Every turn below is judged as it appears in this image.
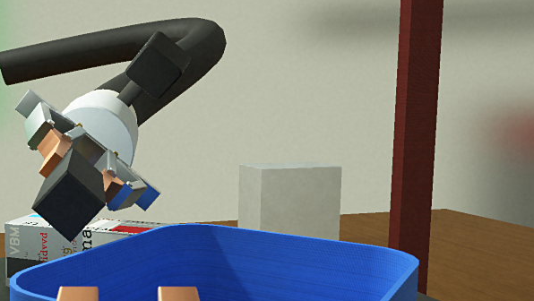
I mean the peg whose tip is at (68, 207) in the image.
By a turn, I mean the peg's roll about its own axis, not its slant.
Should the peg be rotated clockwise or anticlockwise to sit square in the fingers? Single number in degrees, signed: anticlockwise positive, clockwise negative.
+4
